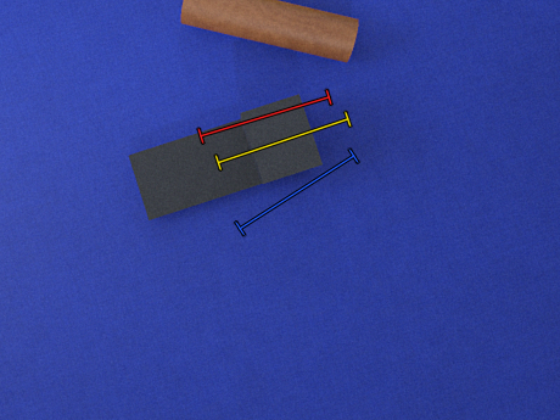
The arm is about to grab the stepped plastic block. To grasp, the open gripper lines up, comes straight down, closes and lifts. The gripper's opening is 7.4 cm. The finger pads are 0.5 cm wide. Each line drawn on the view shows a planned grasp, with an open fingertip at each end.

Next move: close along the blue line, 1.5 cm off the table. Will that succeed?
No.
